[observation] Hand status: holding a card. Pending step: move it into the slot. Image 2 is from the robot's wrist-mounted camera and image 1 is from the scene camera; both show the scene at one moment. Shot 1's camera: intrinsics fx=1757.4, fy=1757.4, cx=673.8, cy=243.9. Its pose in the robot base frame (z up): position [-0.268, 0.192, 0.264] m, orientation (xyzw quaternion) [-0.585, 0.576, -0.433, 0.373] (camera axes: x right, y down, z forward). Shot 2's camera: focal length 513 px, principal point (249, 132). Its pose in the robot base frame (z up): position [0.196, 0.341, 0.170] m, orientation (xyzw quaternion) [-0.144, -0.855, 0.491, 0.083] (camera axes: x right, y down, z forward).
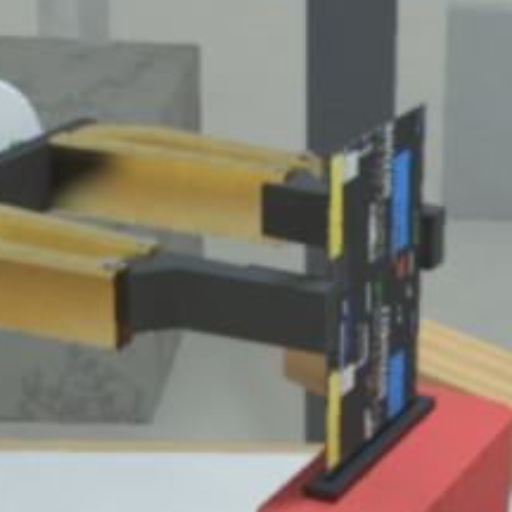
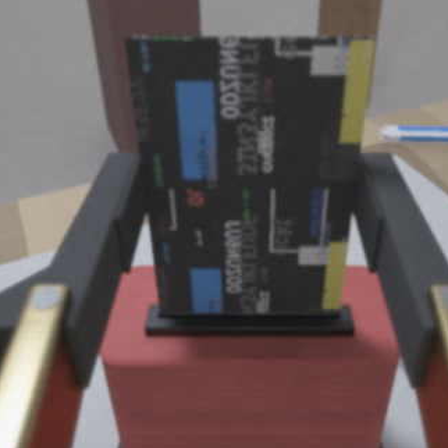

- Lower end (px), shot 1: (373, 432)
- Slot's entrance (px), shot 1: (373, 437)
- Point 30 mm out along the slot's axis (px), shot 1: (375, 335)
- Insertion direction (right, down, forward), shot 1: [-0.08, 0.93, 0.35]
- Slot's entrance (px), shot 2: (249, 315)
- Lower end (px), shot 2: (249, 311)
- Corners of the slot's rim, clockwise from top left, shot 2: (162, 313), (337, 313), (338, 317), (161, 317)
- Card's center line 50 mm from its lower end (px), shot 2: (249, 174)
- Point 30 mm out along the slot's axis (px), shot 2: (249, 239)
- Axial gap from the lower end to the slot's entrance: 1.6 mm
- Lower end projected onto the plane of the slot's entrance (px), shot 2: (249, 315)
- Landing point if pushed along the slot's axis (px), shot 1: (373, 437)
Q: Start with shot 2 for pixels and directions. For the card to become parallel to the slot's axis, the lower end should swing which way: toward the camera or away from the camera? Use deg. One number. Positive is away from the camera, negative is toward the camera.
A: 0
